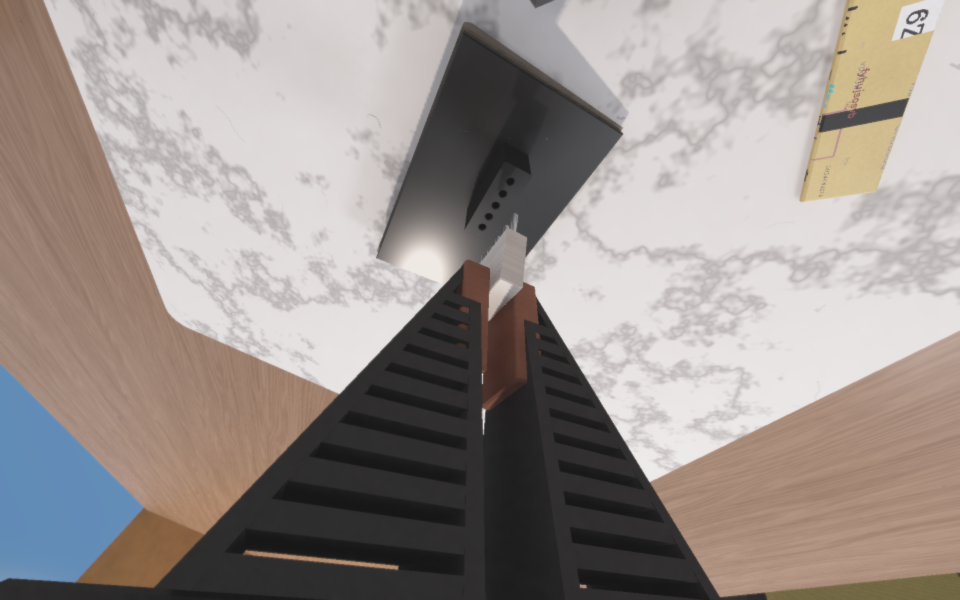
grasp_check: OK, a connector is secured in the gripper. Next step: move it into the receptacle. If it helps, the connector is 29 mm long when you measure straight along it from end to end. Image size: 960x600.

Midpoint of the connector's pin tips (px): [497, 238]
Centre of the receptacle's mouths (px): [495, 205]
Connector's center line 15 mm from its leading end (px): [491, 272]
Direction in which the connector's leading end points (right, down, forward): [0.15, -0.75, 0.65]
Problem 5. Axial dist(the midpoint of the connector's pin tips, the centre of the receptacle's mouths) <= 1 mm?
No
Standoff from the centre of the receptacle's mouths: 18 mm
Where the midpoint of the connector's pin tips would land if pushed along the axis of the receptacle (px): [497, 207]
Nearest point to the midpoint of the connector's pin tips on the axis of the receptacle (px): [495, 236]
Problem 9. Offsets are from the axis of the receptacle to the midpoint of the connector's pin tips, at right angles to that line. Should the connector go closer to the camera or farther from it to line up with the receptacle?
Closer
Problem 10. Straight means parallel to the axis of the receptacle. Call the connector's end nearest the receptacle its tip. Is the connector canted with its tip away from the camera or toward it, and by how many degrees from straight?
Tip toward the camera, 5°
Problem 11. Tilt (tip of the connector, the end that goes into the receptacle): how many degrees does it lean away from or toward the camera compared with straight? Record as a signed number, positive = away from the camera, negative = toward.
-5°
